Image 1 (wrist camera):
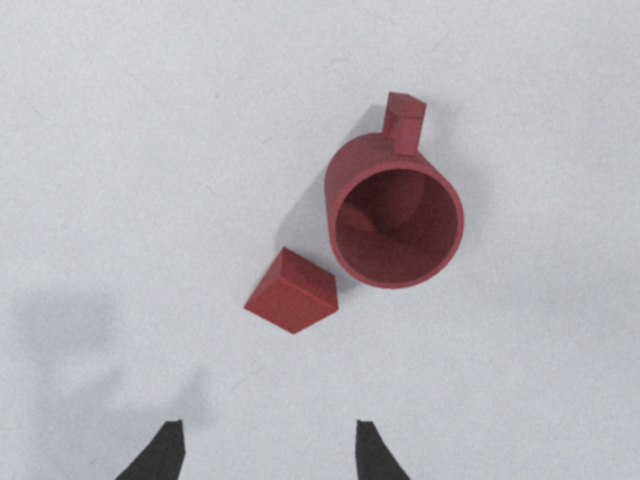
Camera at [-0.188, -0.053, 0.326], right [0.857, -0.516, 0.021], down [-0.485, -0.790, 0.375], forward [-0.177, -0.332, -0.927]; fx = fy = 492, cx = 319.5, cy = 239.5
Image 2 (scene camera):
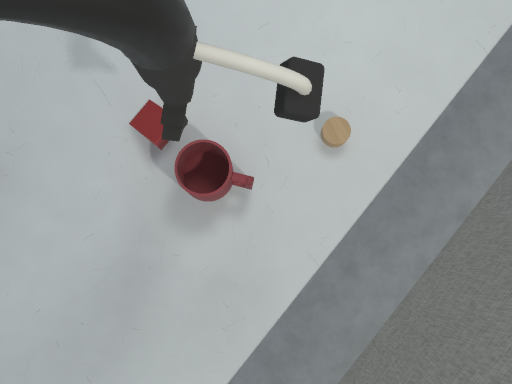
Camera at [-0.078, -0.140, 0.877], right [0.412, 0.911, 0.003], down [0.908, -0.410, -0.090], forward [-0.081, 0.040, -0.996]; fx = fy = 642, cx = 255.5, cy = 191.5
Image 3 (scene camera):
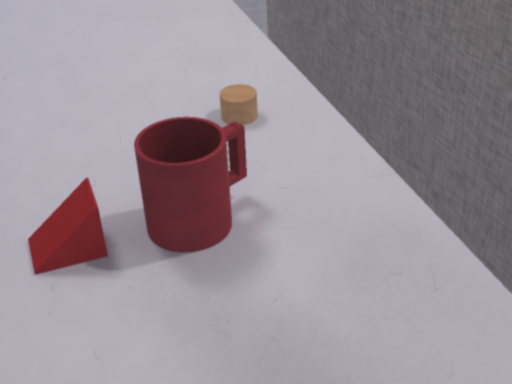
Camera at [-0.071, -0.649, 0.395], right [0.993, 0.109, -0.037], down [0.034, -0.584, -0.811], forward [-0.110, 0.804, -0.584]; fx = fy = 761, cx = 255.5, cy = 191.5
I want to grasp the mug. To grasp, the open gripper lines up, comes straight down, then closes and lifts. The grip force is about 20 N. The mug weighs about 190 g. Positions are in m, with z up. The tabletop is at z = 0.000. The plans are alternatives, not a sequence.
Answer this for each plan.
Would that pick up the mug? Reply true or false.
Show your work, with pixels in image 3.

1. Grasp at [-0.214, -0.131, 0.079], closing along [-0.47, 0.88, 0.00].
Open fingertips: [157, 114] and [174, 143]
Their height above the table: 0.079 m
Way in: clear.
The fingers overlap it by 0.005 m from their tips.
Width at the pads: 0.004 m
Once gripped, the pads press on it head-on.
Weight: about 190 g
Center of mass: [191, 186], 0.032 m horizontally from the middle of where it's gripped
The pads can hold that.
Answer: true

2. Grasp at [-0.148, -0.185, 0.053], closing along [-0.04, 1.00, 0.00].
Open fingertips: [235, 216] and [241, 178]
Their height above the table: 0.053 m
Way in: clear.
Between the pads: nothing. They close 0.005 m to the side of it.
Answer: false

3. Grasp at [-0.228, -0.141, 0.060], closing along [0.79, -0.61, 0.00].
Open fingertips: [129, 144] and [169, 166]
Their height above the table: 0.060 m
Way in: clear.
The fingers overlap it by 0.025 m from their tips.
Width at the pads: 0.006 m
Once gripped, the pads press on it about 5° from head-on.
Weight: about 190 g
Center of mass: [191, 186], 0.036 m horizontally from the middle of where it's gripped
The pads can hold that.
Answer: true

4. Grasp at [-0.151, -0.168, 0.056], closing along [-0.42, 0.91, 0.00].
Open fingertips: [228, 164] and [248, 198]
Their height above the table: 0.056 m
Way in: a finger hits the mug at [221, 135].
Answer: false

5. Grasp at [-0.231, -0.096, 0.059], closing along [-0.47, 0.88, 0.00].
Open fingertips: [149, 114] and [164, 141]
Their height above the table: 0.059 m
Way in: a finger hits the mug at [172, 118].
Answer: false
